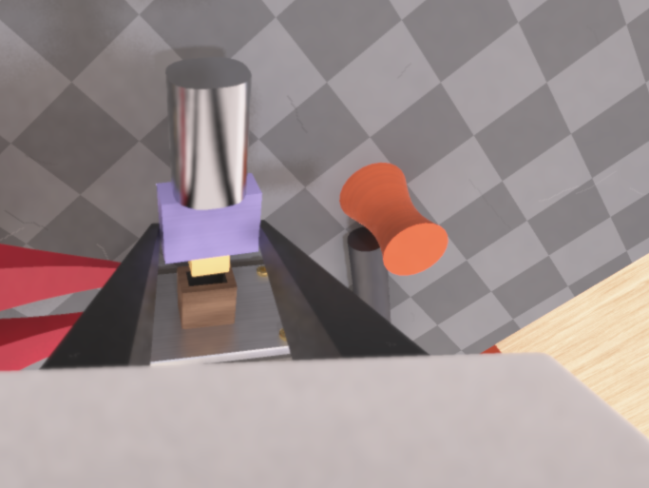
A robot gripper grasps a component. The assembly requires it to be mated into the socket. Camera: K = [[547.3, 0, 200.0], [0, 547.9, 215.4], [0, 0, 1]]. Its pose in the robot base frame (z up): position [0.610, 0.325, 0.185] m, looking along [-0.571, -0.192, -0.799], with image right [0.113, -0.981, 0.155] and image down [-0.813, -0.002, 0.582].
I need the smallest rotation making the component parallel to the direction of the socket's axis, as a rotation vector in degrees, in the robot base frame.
[0, 0, -1]

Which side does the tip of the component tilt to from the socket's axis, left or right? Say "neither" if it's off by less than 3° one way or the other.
neither

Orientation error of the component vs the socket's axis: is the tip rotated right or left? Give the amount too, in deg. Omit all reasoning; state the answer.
1° right

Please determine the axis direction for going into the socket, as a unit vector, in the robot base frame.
[-0.99, -0.10, 0.00]

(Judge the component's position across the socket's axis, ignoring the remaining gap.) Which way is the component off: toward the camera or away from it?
Toward the camera, 5.0 mm.

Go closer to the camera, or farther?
Farther.

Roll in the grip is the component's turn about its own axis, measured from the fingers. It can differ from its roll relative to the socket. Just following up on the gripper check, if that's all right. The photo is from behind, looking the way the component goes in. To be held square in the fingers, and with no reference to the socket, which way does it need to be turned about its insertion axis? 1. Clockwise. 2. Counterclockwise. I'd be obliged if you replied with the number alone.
1

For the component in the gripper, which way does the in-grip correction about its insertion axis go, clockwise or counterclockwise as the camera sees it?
clockwise

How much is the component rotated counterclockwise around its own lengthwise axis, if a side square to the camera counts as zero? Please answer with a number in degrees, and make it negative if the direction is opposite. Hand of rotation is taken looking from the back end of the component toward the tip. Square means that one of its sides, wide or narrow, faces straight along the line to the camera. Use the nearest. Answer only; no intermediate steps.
11

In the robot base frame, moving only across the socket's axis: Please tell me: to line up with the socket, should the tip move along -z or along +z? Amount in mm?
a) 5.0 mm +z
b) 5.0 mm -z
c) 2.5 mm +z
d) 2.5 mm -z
b

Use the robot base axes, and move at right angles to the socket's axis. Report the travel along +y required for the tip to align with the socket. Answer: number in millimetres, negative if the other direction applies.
-0.2

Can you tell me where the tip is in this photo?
(208, 267)

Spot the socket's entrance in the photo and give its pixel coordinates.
(206, 277)

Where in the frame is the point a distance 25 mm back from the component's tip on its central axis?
(208, 211)

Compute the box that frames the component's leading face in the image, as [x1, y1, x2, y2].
[189, 259, 228, 276]

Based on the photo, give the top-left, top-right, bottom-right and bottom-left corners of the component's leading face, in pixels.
(189, 264), (223, 259), (228, 271), (192, 276)

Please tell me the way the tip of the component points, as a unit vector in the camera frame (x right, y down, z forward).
[0.01, 0.81, 0.59]

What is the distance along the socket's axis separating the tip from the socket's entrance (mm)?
9.0

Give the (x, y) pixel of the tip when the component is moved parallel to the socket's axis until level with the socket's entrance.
(208, 286)

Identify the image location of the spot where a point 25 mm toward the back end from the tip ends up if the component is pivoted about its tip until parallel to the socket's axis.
(210, 211)

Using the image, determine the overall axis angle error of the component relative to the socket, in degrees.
1
